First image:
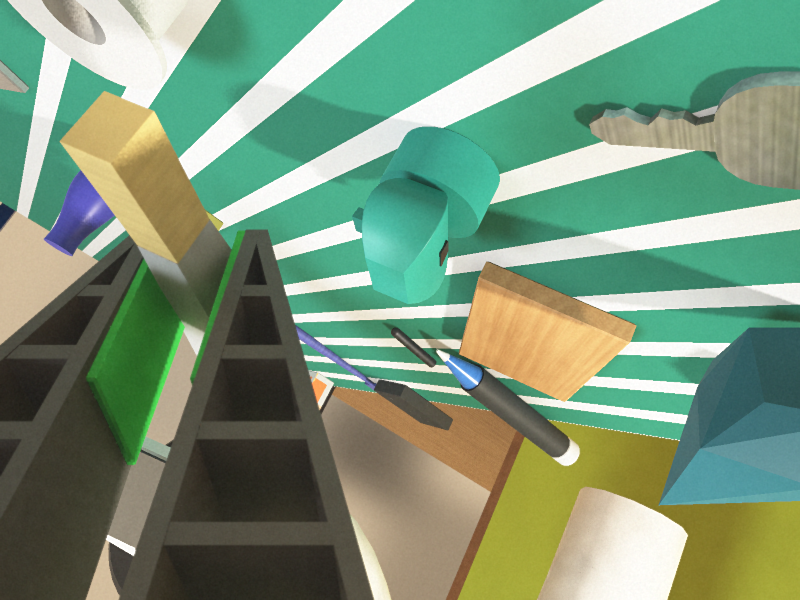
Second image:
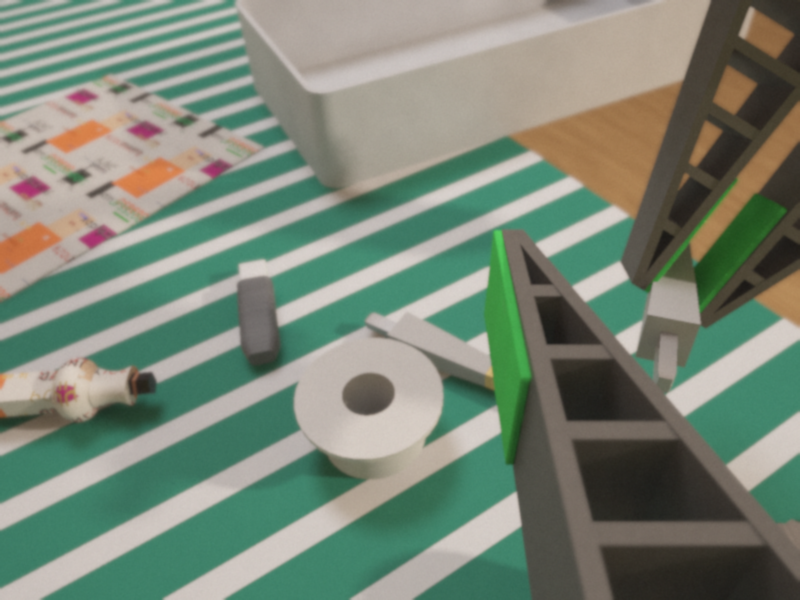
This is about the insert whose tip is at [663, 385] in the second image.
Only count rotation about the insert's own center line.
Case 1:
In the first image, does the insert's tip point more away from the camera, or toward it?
away
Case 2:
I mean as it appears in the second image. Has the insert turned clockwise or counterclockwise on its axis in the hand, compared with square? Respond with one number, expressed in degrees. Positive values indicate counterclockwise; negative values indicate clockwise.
26
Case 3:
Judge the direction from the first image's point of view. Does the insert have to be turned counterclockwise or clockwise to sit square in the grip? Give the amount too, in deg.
counterclockwise, 26°
